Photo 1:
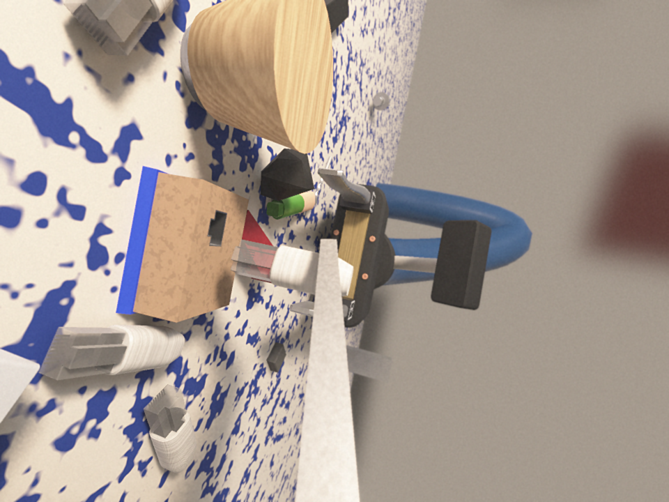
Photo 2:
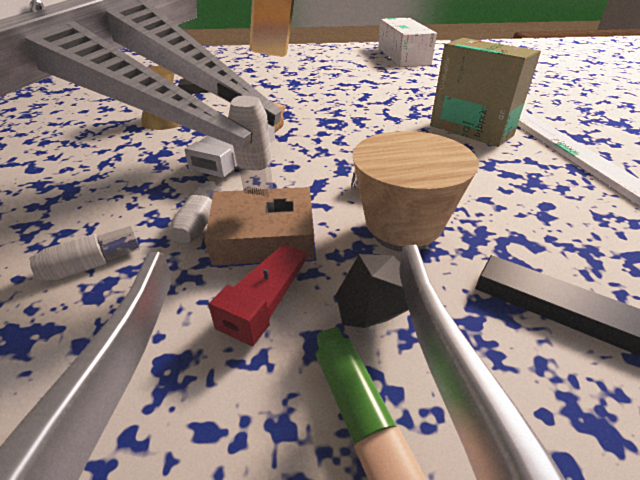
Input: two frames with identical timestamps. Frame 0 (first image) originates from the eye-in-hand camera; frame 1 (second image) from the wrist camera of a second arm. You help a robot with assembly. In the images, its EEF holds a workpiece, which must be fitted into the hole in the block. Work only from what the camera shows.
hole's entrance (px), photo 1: (218, 228)
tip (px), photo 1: (238, 256)
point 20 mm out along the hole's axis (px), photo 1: (269, 238)
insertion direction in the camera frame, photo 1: [-0.97, -0.19, 0.15]
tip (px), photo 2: (258, 190)
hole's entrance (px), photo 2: (279, 206)
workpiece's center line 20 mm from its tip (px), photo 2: (252, 151)
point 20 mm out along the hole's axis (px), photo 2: (276, 171)
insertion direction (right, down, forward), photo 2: [0.00, 0.71, 0.70]
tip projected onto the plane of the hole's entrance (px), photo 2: (261, 207)
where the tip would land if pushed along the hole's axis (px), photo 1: (214, 251)
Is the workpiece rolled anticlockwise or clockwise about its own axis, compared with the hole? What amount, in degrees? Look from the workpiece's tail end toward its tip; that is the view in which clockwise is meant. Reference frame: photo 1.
17 degrees clockwise
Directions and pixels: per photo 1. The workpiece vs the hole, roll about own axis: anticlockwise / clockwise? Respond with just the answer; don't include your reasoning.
clockwise
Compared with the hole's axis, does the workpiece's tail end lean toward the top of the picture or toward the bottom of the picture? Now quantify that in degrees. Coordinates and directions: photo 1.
1 degree down
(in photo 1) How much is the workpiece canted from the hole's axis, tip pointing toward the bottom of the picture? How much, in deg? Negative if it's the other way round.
-1
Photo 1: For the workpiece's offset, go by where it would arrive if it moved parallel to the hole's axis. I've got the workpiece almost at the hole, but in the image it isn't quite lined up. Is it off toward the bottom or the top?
bottom
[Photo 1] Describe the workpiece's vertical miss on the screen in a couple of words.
Too far down
